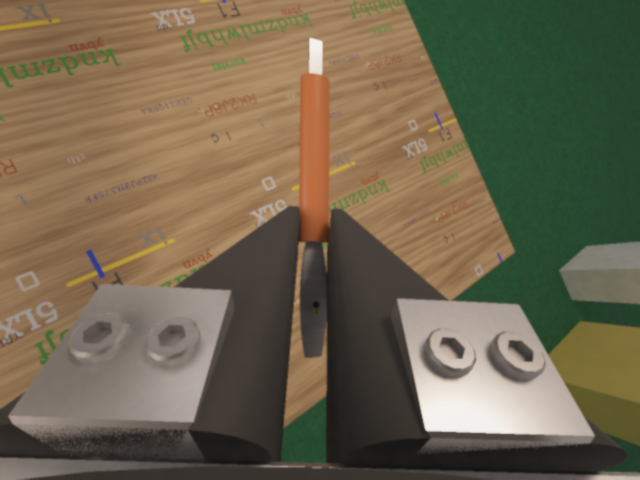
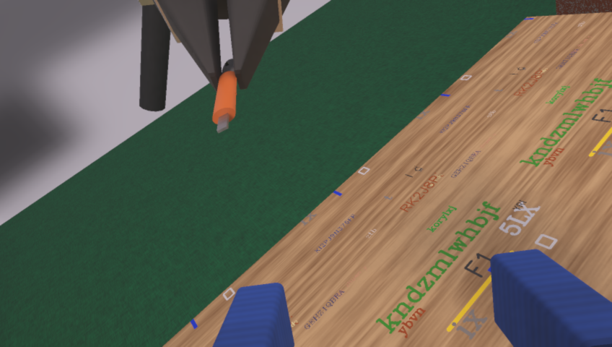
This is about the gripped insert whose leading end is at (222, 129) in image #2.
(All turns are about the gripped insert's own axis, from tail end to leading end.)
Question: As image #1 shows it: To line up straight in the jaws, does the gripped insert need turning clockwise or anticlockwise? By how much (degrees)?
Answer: Anticlockwise, 19°

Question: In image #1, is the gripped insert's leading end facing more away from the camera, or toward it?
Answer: Away

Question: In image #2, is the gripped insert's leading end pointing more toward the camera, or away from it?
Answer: Toward

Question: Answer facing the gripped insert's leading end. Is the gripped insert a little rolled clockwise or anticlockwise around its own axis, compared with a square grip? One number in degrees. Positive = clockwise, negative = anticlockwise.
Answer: -19

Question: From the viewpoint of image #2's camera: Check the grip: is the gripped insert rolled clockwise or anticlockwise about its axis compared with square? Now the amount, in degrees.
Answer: Anticlockwise, 19°
